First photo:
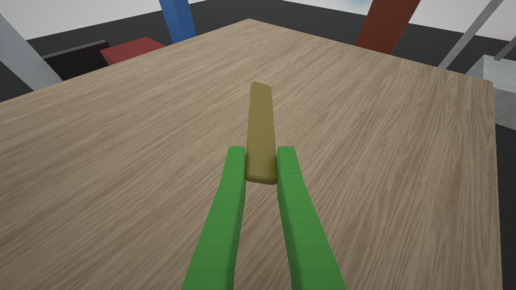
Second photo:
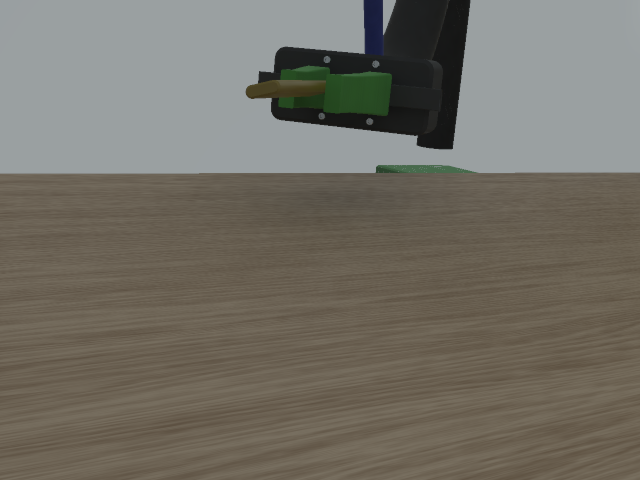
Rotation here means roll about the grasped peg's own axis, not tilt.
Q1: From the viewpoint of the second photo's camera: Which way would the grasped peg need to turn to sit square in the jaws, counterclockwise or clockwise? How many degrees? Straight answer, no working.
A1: clockwise, 17°
